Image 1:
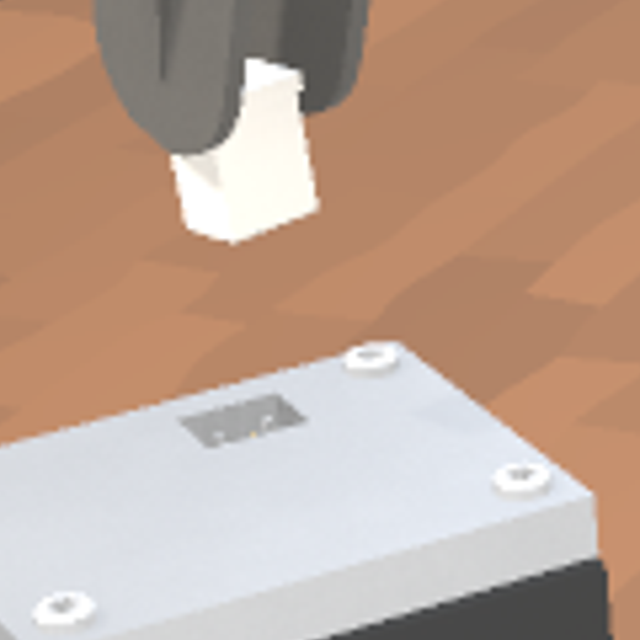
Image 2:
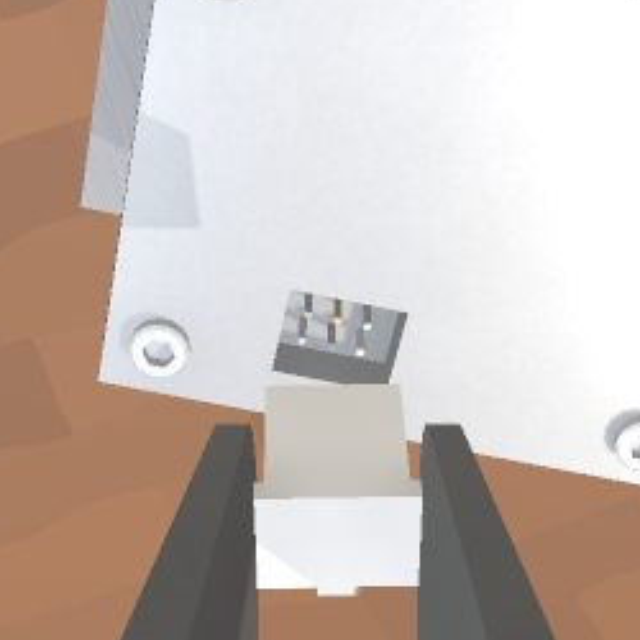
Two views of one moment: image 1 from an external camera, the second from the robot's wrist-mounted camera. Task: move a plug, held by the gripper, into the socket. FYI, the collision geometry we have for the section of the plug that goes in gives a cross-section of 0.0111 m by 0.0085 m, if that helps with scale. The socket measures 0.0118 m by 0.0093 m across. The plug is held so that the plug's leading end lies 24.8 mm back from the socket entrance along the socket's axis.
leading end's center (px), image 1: [252, 221]
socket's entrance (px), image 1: [242, 420]
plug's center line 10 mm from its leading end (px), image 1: [235, 131]
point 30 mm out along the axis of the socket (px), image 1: [210, 163]
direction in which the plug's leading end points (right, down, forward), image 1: [0.12, 0.90, 0.41]
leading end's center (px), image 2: [332, 424]
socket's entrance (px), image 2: [339, 342]
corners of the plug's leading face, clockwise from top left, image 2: [265, 383], [399, 381], [397, 463], [268, 466]
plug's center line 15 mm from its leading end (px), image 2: [338, 541]
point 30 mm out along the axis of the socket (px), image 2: [339, 517]
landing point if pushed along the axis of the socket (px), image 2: [333, 289]
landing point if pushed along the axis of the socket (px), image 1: [278, 433]

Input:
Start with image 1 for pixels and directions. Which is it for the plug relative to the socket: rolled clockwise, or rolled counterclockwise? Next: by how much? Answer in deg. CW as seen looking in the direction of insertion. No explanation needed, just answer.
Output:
counterclockwise, 13 degrees

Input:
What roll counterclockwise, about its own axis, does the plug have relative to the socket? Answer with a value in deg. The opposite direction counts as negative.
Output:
13

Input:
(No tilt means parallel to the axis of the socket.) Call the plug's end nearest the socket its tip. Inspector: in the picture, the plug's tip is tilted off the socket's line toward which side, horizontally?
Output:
Right

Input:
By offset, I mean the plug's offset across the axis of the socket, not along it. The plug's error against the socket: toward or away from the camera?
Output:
Toward

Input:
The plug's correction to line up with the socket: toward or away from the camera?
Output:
Away

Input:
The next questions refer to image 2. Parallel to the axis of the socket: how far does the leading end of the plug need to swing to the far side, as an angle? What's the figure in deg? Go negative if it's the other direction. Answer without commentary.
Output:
4

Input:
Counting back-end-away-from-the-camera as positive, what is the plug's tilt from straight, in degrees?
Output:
4 degrees
